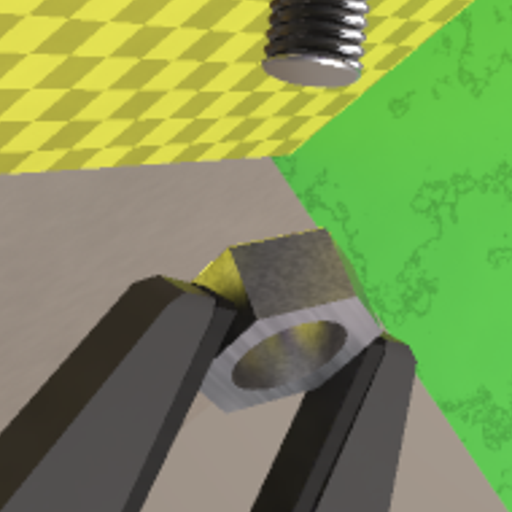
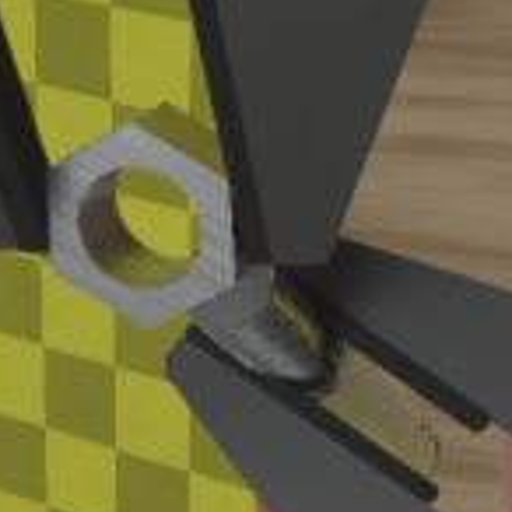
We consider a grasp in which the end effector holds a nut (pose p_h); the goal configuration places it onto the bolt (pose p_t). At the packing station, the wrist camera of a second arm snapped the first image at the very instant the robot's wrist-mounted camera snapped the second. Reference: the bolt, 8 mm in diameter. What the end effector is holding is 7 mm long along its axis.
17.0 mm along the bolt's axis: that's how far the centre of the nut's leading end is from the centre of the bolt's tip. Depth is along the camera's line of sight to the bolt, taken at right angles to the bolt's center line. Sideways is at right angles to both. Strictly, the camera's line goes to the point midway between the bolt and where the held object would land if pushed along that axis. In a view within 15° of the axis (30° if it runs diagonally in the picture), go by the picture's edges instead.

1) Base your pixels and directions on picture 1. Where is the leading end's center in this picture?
(261,283)
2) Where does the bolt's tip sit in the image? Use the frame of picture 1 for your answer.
(311,74)
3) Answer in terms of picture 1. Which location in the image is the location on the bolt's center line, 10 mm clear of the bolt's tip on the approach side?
(295,194)
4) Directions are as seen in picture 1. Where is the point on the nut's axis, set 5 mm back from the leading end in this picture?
(282,336)
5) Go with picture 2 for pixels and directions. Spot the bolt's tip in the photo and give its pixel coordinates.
(225,284)
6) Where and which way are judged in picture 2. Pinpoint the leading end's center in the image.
(175,200)
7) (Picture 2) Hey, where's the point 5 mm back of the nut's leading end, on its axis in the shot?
(149,220)
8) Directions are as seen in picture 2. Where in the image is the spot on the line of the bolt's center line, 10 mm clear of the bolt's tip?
(191,251)
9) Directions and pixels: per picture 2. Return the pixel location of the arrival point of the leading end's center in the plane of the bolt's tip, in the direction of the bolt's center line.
(234,261)
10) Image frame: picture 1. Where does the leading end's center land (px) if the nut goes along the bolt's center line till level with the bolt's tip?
(289,75)
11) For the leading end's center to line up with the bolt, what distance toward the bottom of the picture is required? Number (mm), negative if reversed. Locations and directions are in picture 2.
+1.9
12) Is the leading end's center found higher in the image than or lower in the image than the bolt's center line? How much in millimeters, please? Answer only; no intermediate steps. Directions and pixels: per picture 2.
1.9 mm higher
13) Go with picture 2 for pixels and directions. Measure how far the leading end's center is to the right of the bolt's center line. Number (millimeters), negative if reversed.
+0.6
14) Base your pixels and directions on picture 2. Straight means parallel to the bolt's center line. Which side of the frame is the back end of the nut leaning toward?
Left
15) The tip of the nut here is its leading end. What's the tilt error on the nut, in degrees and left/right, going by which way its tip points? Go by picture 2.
4.8° right
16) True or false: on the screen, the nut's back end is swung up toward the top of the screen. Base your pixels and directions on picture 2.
False
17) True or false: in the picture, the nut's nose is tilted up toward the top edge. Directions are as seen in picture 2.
True
